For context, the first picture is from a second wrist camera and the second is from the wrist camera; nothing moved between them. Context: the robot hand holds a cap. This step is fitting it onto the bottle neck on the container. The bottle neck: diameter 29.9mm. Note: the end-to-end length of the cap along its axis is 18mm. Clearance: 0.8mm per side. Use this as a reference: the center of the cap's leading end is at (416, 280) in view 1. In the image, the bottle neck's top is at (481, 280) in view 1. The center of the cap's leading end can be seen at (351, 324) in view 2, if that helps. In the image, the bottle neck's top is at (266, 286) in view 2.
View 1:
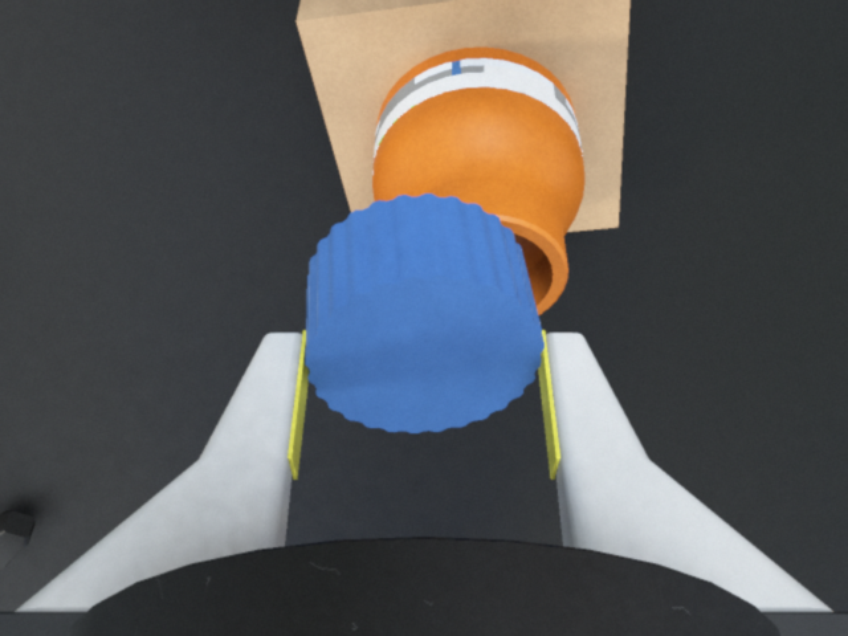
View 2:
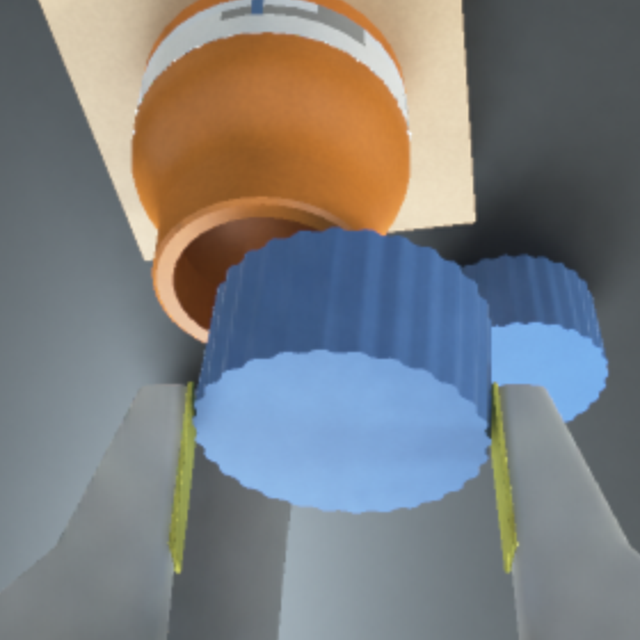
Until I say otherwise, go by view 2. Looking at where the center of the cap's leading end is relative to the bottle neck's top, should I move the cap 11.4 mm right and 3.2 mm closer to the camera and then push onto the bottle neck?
Not yet. That move goes the wrong way. Tilt the cap's tail end 5° right and 4° closer to the camera, pivoting on its leading end. Move the cap 11.4 mm left and 3.2 mm closer to the camera. Then push it straight on.
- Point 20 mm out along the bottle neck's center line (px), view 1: (486, 373)
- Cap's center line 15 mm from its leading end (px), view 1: (424, 347)
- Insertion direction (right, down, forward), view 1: [0.01, -0.77, 0.64]
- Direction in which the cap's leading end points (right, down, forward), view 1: [-0.08, -0.72, 0.69]
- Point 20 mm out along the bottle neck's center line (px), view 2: (260, 406)
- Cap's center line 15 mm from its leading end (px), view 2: (342, 418)
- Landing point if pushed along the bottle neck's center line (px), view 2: (351, 304)
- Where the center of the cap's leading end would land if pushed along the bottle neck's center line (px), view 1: (417, 265)
